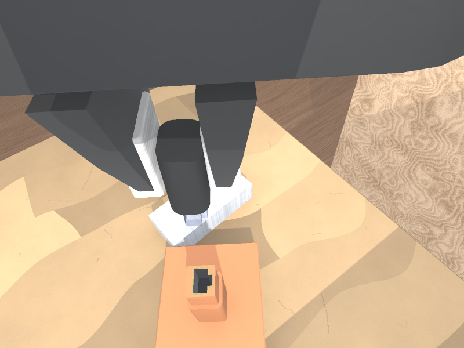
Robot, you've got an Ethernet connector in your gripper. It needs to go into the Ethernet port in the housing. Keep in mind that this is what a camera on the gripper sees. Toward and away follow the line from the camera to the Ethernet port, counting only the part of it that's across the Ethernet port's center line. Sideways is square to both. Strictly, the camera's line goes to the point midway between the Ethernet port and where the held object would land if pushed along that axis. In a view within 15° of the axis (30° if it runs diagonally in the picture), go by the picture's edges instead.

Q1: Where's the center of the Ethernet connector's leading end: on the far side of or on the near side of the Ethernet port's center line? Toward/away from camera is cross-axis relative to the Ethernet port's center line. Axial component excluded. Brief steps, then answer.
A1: Bottom at (194, 213), Ethernet port at (200, 280)
Gap along the axis ≈ 41.6 mm
Pushed straight in, it lands at (207, 251)
Its miss has a component of 23.2 px to the far side
Scale that way ≈ 1.85 px/mm
Offset = 23.2 / 1.85 = 12.5 mm
So: far side
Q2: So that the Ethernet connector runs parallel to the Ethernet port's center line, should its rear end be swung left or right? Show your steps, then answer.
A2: Bottom at (194, 213)
30 mm back along its center line: (186, 172)
If it were straight, that would be at (179, 171)
The difference has a component of 5.9 px right
At about 2.93 px/mm, that's 5.9 / 2.93 = 2.0 mm
Its rear end leans asin(2.0 / 30) = 4° that way, so its bottom points left
So: left
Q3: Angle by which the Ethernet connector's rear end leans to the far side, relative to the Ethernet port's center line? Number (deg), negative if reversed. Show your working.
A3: Bottom at (194, 213)
30 mm back along its center line: (186, 172)
If it were straight, that would be at (179, 171)
The difference has a component of 3.6 px to the near side
At about 2.28 px/mm, that's 3.6 / 2.28 = 1.6 mm
Its rear end leans asin(1.6 / 30) = 3° that way, so its bottom points to the far side
So: -3
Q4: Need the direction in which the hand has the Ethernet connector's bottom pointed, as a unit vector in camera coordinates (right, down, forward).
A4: [-0.01, 0.57, 0.82]
